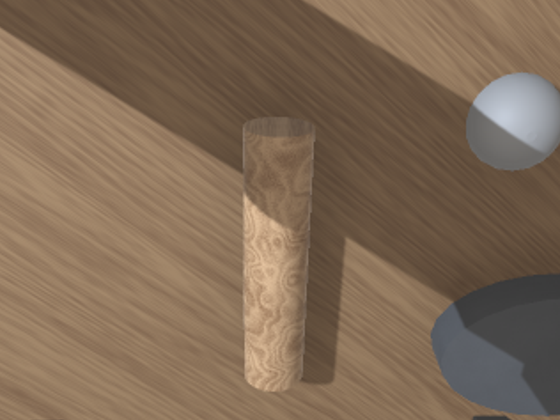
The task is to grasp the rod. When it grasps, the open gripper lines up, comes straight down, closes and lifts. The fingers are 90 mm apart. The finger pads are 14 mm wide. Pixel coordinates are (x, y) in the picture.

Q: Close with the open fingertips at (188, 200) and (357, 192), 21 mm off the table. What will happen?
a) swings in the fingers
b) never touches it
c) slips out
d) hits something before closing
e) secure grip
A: e
